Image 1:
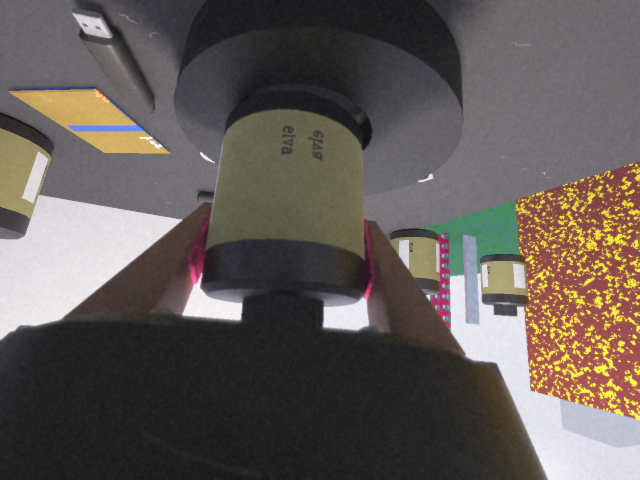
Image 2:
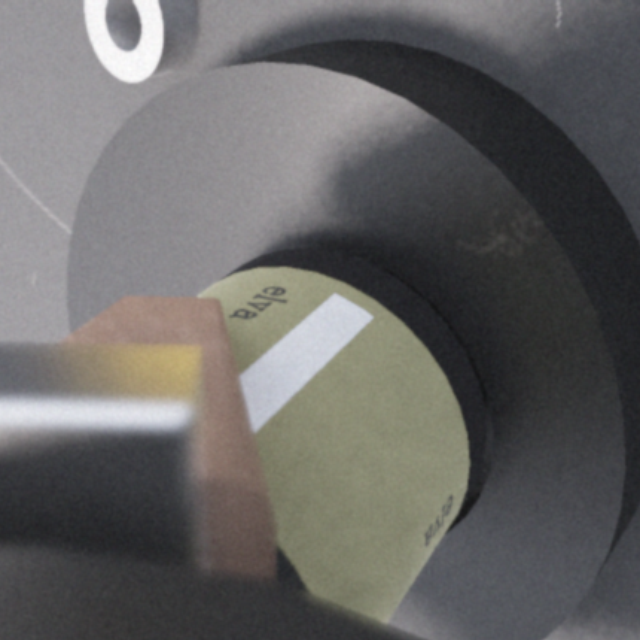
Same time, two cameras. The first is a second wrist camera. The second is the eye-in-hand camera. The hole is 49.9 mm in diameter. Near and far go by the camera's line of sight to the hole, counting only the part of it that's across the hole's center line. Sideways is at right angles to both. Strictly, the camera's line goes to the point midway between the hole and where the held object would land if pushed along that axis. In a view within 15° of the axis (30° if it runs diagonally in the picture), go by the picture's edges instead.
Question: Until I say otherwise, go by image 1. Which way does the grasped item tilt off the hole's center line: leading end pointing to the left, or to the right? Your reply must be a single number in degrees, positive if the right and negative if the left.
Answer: -2
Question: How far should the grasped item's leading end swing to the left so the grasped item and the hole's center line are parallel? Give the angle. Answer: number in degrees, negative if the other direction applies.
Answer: -2
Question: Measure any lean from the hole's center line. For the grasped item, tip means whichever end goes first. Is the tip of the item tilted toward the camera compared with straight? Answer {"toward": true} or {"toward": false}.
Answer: {"toward": false}
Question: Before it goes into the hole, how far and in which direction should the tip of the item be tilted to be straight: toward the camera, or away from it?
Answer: 5° toward the camera
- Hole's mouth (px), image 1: (303, 133)
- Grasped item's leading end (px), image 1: (295, 137)
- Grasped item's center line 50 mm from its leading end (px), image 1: (286, 272)
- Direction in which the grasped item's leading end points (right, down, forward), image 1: [0.03, -0.95, 0.32]
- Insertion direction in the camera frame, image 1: [0.08, -0.97, 0.25]
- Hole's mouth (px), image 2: (341, 413)
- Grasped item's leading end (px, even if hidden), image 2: (335, 403)
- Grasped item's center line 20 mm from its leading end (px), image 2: (267, 474)
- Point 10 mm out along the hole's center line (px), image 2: (306, 442)
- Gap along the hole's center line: 2.3 mm
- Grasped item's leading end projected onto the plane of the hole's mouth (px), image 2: (342, 396)
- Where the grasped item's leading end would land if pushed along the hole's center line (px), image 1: (295, 132)
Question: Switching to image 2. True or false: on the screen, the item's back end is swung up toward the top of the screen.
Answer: False
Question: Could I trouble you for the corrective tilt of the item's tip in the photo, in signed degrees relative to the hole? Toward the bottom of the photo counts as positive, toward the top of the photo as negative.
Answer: +5°
